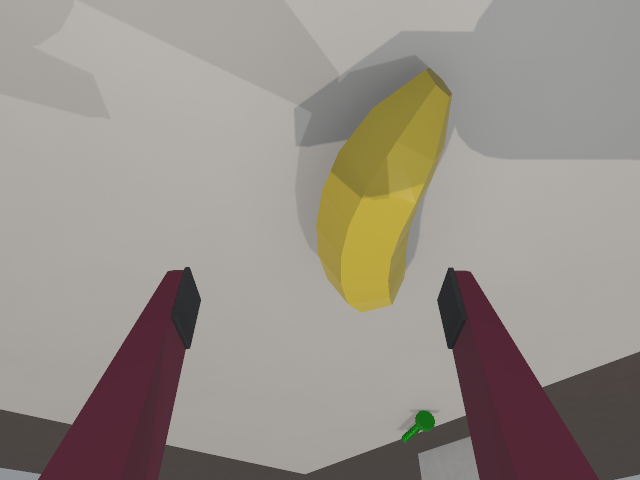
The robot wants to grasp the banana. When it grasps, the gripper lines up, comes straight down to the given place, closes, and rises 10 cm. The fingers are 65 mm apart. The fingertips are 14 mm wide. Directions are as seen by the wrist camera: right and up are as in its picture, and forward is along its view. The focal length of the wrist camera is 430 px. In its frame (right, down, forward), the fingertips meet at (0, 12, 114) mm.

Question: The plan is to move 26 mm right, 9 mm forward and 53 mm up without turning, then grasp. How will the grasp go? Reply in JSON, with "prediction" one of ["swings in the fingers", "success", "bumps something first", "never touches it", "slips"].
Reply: {"prediction": "slips"}

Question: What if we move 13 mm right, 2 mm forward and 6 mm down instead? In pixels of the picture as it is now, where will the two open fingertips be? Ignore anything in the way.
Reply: (248, 306) and (489, 306)

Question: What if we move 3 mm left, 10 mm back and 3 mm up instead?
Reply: (170, 275) and (441, 276)

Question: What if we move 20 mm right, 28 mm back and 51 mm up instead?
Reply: (255, 38) and (583, 38)
